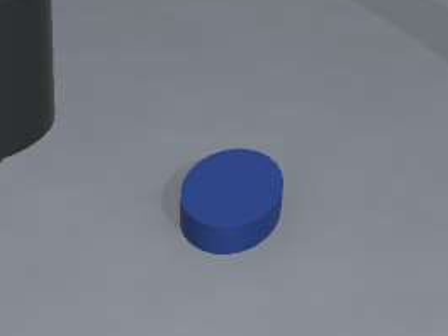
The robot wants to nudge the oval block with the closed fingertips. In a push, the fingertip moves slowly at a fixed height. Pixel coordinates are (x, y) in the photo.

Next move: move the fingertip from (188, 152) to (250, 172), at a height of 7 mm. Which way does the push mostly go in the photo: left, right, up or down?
right

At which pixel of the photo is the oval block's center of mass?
(231, 198)

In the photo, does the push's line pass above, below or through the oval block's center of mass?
Above it

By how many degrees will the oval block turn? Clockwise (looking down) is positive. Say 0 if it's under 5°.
32
